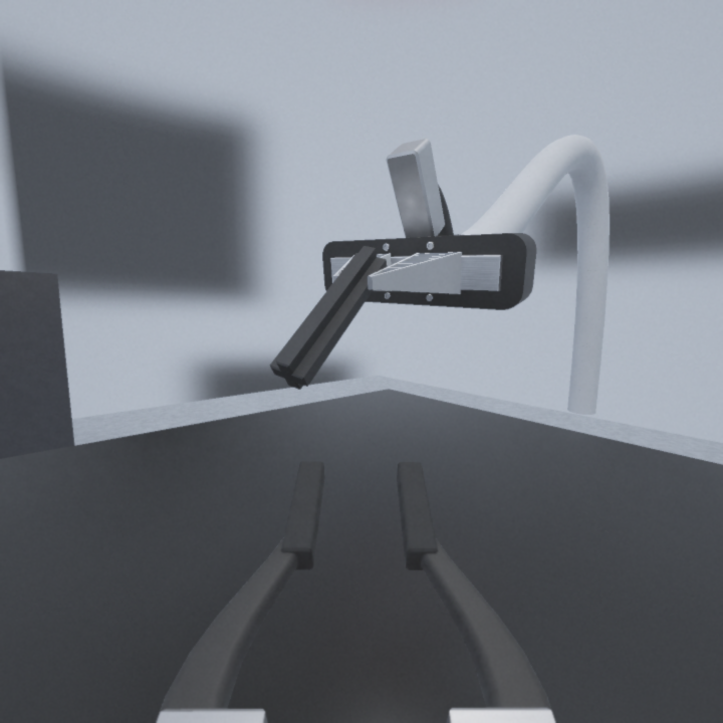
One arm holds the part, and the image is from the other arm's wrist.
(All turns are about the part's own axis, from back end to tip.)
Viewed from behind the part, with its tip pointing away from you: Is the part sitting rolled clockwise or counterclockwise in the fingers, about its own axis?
counterclockwise
